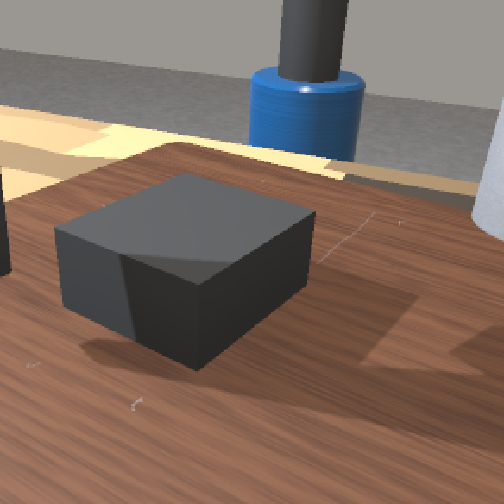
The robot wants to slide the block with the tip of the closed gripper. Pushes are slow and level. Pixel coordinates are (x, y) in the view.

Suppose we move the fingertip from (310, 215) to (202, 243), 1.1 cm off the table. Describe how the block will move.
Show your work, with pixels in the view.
In the view, it goes mostly left.
The center of mass is at (190, 258). Projected to the push's height, it's at (190, 270).
The push's line passes above the center of mass.
Pushing left, above the center of mass, turns it counterclockwise.
Answer: It slides, and turns counterclockwise by about 5° (seen from above).
